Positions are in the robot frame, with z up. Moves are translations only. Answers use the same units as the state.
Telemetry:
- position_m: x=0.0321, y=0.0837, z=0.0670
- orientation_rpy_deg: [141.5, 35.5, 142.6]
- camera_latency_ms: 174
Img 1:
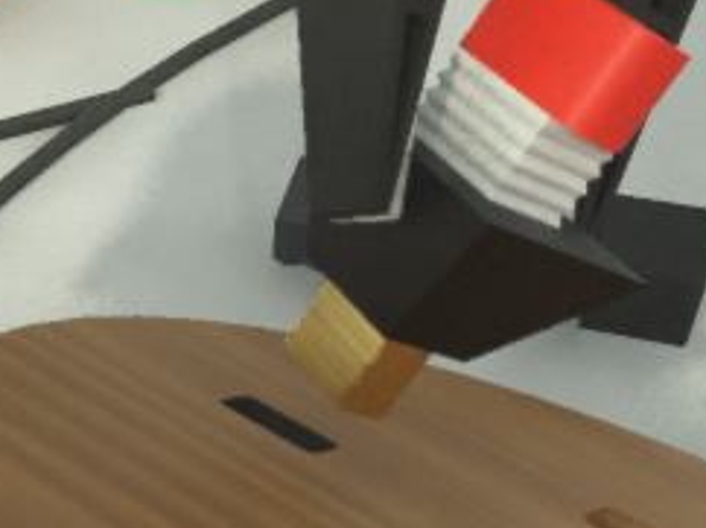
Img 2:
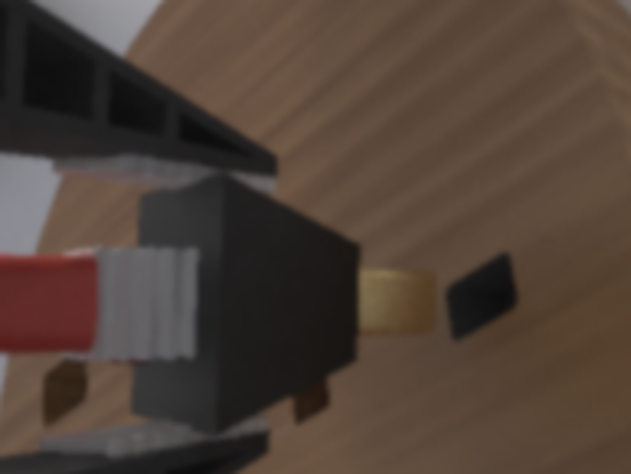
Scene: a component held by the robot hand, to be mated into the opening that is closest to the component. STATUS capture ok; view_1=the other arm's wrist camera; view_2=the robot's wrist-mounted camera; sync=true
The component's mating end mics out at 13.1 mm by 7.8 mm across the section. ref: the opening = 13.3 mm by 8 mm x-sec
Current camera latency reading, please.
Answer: 174 ms
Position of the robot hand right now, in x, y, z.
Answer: x=0.0321, y=0.0837, z=0.0670
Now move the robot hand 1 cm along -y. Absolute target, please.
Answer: x=0.0321, y=0.0737, z=0.0670
